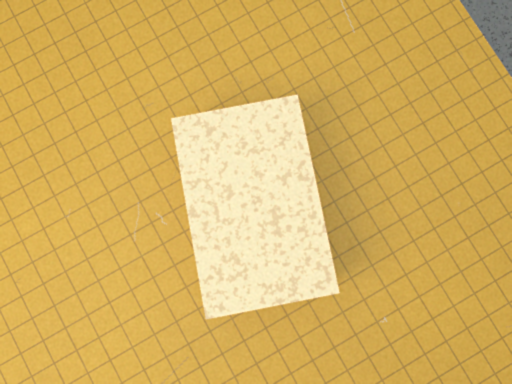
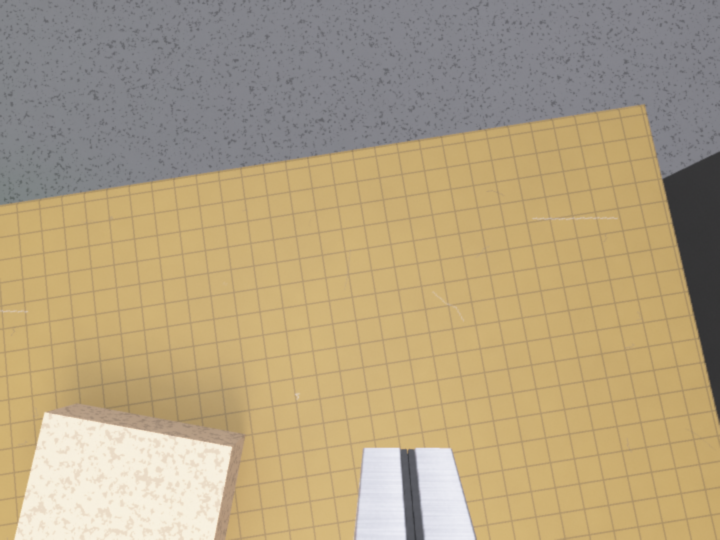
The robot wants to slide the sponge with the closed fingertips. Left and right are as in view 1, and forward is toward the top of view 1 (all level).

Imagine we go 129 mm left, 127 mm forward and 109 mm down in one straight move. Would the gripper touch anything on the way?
No
